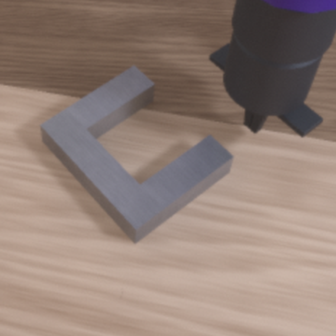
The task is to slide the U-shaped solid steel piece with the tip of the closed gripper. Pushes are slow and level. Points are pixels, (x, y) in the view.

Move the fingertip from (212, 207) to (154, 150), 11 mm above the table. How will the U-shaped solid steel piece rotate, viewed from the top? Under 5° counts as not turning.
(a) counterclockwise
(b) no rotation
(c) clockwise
a
